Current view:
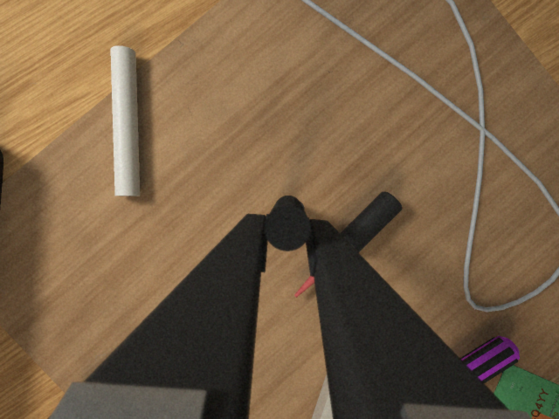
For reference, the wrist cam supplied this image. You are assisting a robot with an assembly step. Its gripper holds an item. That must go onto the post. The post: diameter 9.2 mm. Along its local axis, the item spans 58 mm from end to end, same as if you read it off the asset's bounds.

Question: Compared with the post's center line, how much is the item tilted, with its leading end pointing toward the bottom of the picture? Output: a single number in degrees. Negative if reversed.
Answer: -4.4

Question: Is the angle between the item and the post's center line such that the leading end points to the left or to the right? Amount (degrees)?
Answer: right, 5.2°

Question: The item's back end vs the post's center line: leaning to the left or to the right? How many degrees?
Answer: left, 5.2°

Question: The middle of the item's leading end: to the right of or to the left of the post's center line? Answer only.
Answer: left

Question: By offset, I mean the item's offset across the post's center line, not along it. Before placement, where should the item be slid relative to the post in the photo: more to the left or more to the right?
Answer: It should be slid more to the right.

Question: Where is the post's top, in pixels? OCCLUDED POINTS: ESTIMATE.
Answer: (298, 209)

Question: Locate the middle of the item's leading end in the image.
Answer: (288, 209)

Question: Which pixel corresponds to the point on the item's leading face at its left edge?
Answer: (274, 209)

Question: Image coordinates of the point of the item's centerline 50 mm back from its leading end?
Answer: (287, 224)

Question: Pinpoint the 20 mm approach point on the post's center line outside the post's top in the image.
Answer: (304, 209)

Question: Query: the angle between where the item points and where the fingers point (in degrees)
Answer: 19.5°

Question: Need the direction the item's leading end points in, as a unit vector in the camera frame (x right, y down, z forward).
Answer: [0.03, -0.09, 1.00]

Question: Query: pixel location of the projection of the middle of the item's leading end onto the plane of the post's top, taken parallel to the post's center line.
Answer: (288, 209)
